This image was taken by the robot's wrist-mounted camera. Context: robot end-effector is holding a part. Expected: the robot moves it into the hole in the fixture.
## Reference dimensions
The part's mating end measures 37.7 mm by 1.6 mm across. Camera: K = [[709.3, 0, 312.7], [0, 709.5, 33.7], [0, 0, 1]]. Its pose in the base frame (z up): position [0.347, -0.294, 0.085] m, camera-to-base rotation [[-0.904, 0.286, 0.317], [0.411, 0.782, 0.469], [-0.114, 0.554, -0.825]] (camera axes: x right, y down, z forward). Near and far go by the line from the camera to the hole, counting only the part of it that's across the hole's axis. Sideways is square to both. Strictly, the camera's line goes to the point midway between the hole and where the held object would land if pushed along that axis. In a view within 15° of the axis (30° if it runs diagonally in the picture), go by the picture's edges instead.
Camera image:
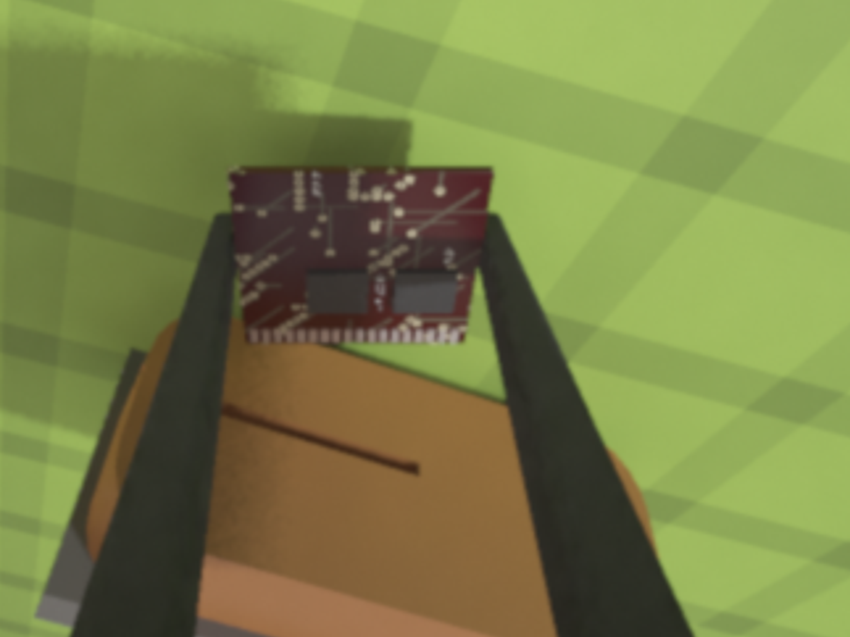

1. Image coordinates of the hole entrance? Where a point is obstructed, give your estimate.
[321, 439]
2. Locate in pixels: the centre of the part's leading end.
[354, 339]
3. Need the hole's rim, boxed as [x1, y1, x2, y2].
[218, 400, 420, 477]
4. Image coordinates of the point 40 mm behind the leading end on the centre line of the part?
[360, 171]
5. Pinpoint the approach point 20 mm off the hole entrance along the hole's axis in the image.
[365, 385]
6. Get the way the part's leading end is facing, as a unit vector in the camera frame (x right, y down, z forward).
[0.01, 0.83, 0.55]
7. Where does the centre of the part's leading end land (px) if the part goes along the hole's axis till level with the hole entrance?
[316, 391]
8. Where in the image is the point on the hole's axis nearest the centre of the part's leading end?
[362, 389]
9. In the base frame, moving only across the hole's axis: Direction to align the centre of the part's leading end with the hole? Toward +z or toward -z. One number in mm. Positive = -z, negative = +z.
-8
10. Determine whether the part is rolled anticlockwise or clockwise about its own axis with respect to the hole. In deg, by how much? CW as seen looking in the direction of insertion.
Anticlockwise, 6°
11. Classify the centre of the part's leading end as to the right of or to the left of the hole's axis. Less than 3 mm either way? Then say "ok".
Left
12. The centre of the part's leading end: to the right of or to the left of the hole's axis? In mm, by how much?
Left, 6 mm
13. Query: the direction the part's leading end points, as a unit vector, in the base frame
[0.40, 0.92, 0.00]
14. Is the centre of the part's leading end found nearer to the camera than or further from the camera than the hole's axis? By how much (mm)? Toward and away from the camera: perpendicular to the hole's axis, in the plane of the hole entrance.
Further, 6 mm
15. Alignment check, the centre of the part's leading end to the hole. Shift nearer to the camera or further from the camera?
Nearer
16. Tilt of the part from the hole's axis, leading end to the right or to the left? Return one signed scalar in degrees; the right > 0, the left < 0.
19
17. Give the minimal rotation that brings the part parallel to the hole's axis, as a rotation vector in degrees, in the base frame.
[0, 0, -21]
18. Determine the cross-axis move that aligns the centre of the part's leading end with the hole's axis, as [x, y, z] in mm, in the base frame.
[-1.3, 1.3, 8.3]
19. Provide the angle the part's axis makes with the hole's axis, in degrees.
21°
